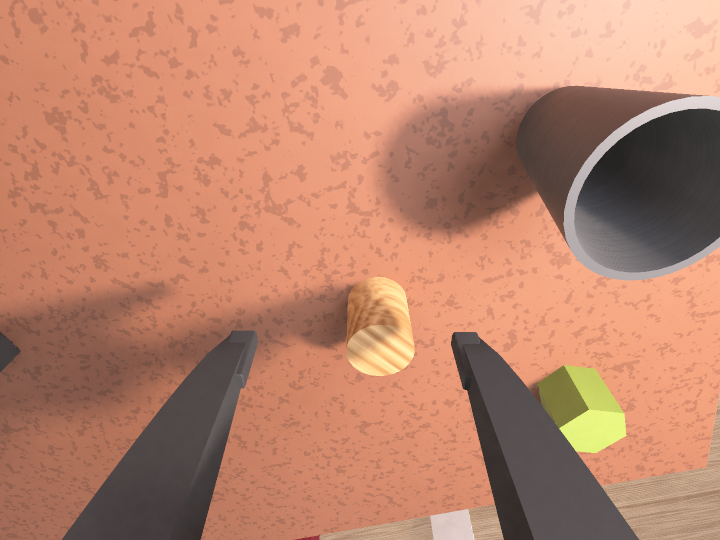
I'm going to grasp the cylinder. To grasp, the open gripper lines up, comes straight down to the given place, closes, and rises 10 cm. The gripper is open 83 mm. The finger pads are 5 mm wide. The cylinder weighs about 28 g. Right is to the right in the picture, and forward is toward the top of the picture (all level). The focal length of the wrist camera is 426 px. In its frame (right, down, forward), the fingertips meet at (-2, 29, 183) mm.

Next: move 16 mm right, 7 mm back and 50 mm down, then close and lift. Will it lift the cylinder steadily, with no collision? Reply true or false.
false

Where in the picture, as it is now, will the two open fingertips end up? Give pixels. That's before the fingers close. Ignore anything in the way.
(307, 284) and (461, 286)
